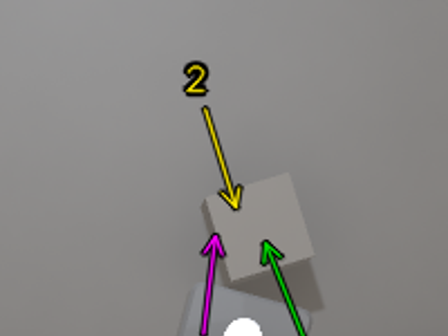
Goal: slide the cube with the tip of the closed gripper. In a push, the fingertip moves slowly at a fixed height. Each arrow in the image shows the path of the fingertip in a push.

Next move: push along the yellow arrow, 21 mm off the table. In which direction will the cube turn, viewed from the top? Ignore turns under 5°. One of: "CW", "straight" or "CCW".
CCW
